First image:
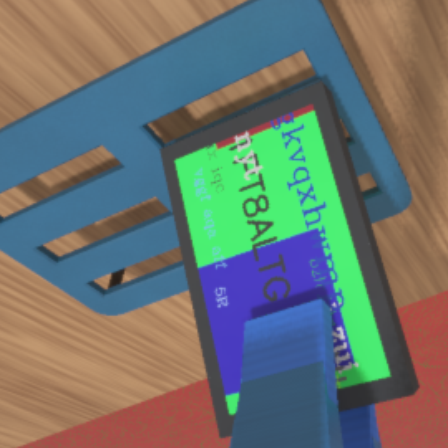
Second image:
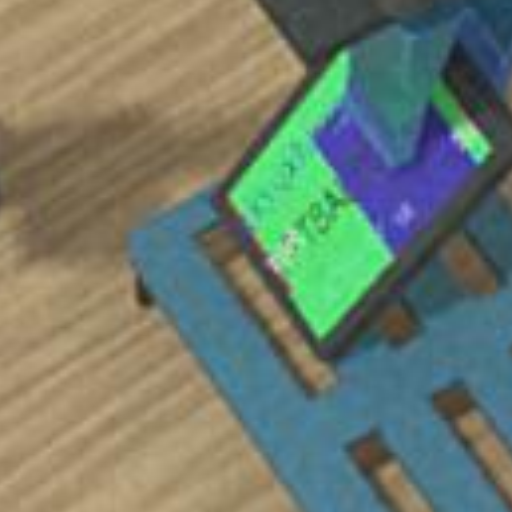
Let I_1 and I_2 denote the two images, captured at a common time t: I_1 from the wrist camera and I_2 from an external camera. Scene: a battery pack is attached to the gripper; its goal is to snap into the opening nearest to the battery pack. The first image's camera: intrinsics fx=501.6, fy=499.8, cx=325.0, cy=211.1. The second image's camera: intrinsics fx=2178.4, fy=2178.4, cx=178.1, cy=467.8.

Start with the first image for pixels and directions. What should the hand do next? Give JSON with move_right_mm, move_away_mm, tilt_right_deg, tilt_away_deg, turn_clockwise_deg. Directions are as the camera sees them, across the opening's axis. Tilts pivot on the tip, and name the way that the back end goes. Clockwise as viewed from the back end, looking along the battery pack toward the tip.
{"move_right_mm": -4.4, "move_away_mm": -0.8, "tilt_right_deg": -17, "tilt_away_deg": -28, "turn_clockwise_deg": 0}
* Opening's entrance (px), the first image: [228, 104]
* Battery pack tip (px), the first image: [243, 120]
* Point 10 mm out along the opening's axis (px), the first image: [226, 126]
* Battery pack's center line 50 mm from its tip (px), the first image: [289, 301]
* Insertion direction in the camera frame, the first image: [-0.08, -0.71, 0.70]
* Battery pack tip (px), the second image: [272, 279]
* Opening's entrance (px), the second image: [267, 305]
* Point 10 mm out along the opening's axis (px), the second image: [269, 287]
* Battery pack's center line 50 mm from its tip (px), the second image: [389, 141]
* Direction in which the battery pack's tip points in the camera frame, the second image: [-0.49, 0.55, 0.68]
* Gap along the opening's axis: 5.6 mm
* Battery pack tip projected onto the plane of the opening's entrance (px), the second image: [271, 289]
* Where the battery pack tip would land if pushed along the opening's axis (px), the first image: [244, 109]
